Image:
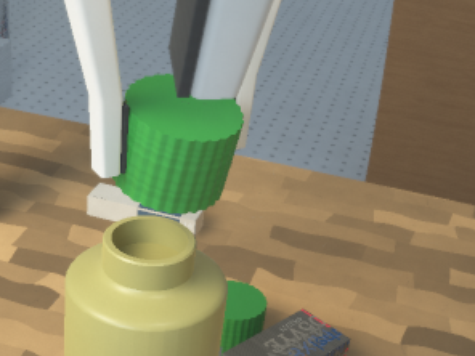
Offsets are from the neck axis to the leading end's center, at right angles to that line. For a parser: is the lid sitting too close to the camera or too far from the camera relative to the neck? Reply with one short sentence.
It is too far from the camera.
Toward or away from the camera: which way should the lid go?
Toward the camera
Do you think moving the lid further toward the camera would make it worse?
No
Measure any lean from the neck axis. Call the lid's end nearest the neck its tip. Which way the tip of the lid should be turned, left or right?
It should be turned to the right.
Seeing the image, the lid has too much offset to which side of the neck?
The right
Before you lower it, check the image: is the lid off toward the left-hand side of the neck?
No
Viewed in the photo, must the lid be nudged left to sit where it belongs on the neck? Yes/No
Yes
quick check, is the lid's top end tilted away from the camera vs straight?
no
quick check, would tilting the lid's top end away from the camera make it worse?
no
